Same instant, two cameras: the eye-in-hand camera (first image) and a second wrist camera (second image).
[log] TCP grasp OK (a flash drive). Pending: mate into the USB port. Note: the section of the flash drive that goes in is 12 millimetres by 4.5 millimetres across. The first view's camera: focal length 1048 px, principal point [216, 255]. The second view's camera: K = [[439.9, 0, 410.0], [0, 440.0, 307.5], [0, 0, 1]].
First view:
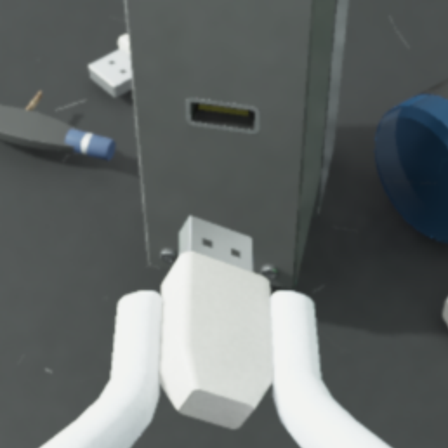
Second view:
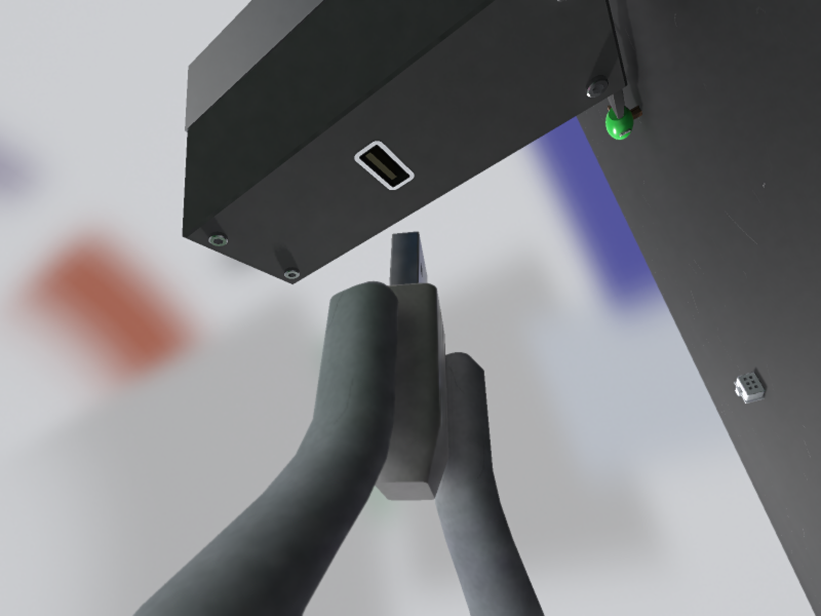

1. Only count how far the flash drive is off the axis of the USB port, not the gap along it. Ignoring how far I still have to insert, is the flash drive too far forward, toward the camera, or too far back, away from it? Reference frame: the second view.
It's too far forward.

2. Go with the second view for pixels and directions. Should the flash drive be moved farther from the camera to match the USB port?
Yes

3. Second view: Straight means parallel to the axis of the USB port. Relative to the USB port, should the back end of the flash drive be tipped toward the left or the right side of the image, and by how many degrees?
Toward the right side, 11 degrees

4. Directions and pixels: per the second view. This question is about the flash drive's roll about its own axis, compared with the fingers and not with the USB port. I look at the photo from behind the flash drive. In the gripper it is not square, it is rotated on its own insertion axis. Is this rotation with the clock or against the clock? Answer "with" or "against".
with

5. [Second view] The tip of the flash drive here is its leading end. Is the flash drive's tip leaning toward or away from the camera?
It's leaning away from the camera.

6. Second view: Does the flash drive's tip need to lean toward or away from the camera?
It needs to lean toward the camera.

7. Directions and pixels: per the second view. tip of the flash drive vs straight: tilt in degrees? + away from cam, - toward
+9°

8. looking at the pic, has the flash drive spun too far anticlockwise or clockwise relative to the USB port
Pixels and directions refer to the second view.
clockwise

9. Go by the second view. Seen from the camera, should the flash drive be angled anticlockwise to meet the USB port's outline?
Yes

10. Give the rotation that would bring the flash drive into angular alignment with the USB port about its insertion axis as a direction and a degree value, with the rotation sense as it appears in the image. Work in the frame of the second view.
anticlockwise 26 deg
